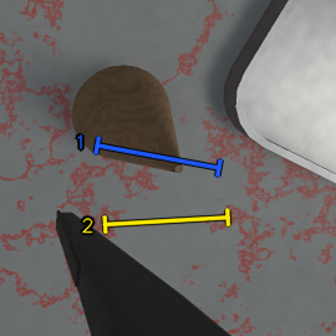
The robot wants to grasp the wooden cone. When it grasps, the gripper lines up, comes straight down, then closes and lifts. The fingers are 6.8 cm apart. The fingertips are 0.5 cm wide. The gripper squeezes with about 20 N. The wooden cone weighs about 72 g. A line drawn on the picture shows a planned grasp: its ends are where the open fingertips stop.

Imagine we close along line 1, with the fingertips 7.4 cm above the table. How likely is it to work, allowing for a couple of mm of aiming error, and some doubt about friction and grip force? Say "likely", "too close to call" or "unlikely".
likely
